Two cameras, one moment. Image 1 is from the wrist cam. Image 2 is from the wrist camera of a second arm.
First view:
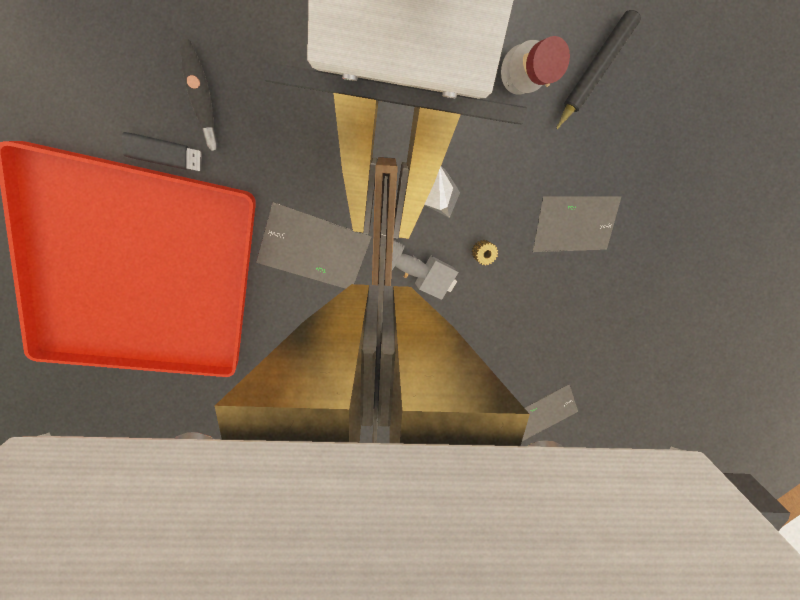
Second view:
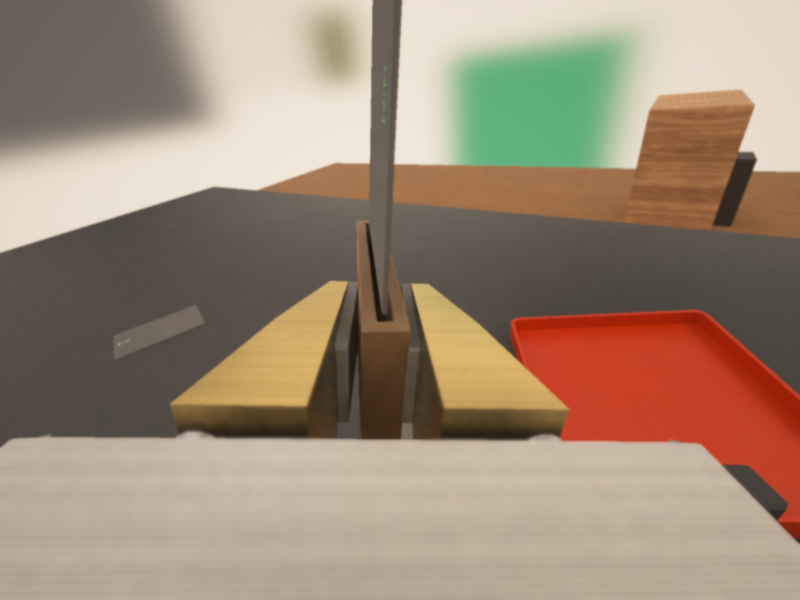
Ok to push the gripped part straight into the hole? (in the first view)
Yes. It's lined up and straight, so guide it straight in.

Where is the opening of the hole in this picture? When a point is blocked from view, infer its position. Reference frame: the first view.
(383, 244)

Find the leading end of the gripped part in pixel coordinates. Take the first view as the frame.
(383, 245)

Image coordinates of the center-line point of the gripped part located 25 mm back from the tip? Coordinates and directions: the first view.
(382, 266)

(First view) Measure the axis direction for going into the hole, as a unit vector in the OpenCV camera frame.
[-0.03, -0.44, 0.90]

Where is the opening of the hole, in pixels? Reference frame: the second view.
(375, 258)

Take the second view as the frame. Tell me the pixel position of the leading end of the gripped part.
(375, 255)

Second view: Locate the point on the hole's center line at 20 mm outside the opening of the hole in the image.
(377, 170)

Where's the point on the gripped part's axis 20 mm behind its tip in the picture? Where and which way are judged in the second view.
(377, 167)

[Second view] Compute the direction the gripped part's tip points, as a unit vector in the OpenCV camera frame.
[-0.06, 0.87, 0.48]

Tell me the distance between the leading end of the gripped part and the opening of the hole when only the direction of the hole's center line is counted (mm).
0.6

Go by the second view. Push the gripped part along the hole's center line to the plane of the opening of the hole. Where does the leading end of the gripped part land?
(375, 258)

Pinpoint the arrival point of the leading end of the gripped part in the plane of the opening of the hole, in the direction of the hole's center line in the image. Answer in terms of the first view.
(383, 244)
